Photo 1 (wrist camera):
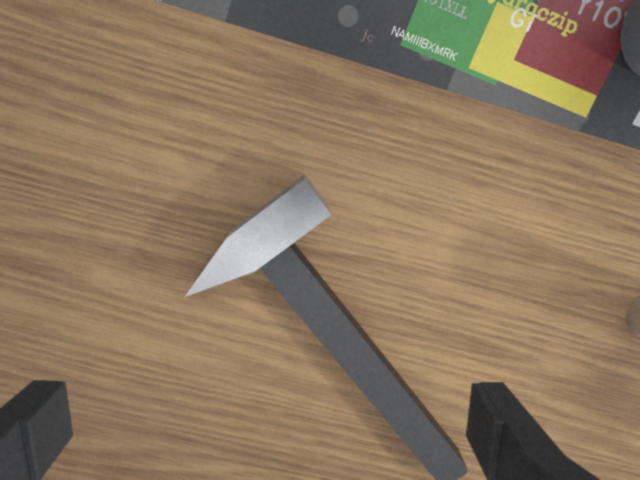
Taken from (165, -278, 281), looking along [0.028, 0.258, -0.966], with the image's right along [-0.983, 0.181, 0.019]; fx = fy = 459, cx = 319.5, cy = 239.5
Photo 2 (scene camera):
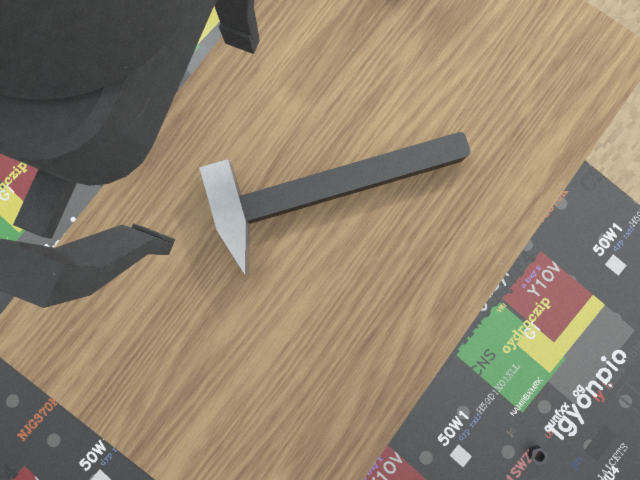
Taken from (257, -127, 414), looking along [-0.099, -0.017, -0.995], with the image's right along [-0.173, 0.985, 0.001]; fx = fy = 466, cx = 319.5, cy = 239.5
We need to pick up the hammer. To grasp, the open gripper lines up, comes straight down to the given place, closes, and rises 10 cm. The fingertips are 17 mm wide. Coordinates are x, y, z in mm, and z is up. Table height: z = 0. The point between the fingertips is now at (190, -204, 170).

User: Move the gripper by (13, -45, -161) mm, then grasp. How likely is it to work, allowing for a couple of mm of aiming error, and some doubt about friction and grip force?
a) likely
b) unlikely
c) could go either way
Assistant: b

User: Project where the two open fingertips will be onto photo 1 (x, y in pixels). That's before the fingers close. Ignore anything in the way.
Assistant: (162, 178) and (348, 180)

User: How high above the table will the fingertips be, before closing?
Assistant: 9 mm
